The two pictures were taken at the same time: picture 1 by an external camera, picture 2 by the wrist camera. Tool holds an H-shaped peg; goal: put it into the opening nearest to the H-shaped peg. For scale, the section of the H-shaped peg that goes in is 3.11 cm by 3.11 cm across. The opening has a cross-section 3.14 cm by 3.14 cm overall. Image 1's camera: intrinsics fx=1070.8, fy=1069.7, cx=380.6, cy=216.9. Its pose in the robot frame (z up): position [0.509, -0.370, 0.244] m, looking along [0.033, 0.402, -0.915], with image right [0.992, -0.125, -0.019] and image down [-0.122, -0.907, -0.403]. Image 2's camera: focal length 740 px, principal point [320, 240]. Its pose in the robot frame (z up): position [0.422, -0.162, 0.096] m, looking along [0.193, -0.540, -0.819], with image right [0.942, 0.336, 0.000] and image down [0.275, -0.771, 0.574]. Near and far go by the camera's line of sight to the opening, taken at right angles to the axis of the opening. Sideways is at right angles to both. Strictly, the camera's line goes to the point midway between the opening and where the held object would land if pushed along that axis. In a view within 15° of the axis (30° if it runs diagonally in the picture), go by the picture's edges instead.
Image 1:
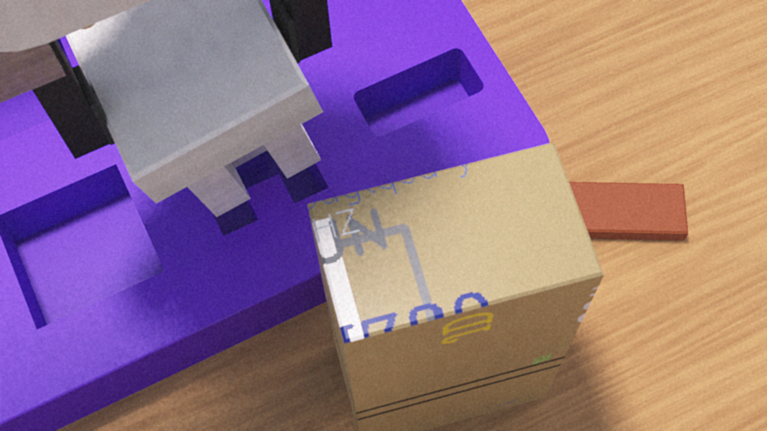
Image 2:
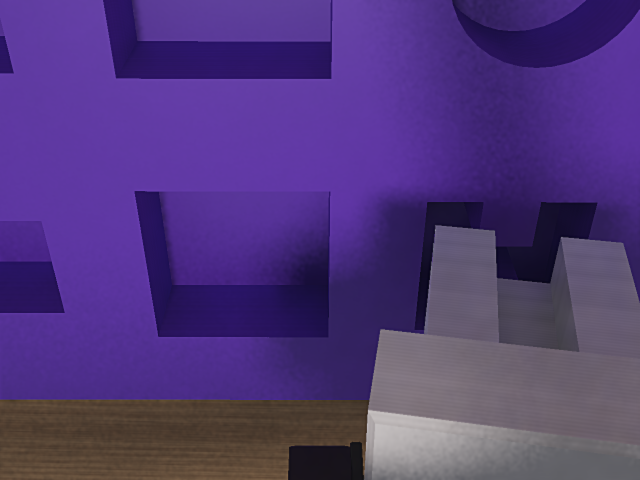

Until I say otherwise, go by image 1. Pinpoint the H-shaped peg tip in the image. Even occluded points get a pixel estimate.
[246, 143]
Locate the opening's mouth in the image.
[253, 165]
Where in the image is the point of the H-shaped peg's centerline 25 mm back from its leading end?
[217, 104]
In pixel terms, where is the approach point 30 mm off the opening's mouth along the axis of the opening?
[237, 112]
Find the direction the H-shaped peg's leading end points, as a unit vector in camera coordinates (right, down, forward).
[0.17, 0.32, 0.93]
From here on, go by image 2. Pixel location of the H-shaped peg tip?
[513, 299]
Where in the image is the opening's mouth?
[500, 270]
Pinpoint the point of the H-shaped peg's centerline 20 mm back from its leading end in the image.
[518, 378]
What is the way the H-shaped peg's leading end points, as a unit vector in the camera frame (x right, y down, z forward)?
[0.17, -0.57, 0.80]
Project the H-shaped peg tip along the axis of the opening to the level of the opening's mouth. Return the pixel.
[501, 264]
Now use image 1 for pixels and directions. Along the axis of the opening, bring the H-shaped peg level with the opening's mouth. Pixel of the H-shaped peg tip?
[251, 161]
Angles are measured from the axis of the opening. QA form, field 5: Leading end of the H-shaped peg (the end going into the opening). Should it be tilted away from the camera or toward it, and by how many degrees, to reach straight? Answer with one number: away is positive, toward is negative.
-2°
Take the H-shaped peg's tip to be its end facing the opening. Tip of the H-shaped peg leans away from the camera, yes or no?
Yes
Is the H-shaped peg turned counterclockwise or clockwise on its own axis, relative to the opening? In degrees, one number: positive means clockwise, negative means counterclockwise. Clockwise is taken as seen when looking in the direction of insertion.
0
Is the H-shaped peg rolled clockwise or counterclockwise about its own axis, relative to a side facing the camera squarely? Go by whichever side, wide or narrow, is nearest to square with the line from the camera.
clockwise
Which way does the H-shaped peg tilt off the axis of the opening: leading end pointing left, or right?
right
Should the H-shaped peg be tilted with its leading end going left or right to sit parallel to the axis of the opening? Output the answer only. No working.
left
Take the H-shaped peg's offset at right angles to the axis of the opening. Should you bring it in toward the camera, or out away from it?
In toward the camera
